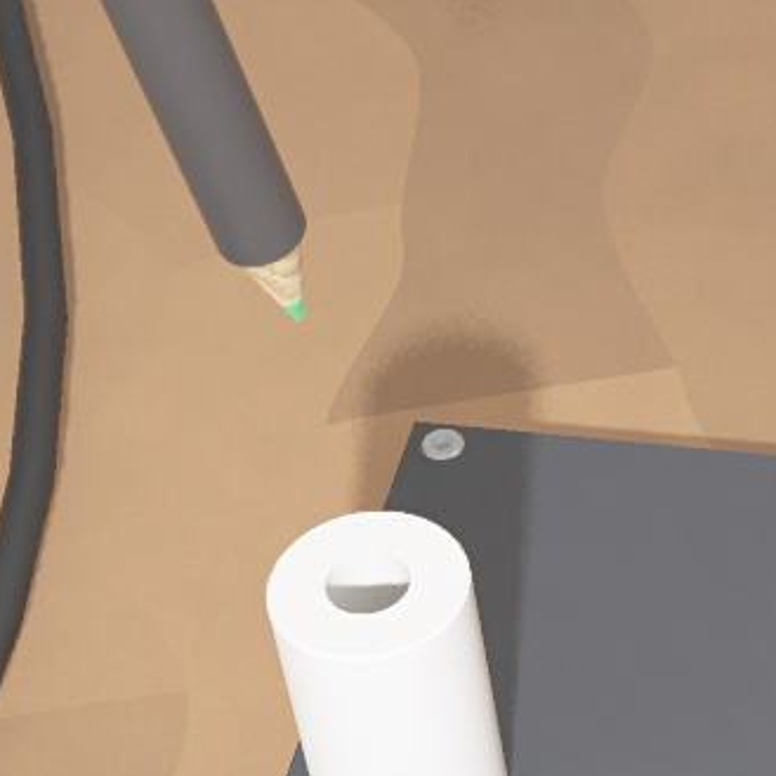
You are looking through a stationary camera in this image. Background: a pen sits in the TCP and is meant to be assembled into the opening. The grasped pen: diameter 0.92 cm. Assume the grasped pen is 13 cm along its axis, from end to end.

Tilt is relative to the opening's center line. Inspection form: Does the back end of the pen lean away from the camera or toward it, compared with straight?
The back end leans 6° toward the camera.

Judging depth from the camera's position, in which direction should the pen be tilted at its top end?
Away from the camera's position

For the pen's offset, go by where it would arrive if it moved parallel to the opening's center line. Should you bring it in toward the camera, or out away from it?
Out away from it

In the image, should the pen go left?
No

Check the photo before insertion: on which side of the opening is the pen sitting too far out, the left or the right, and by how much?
The left, 1 mm

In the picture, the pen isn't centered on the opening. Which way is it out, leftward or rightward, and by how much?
Leftward, 1 mm

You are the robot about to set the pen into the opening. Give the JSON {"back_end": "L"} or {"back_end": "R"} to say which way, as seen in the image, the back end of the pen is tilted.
{"back_end": "L"}

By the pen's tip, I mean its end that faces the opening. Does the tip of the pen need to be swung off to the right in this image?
No.
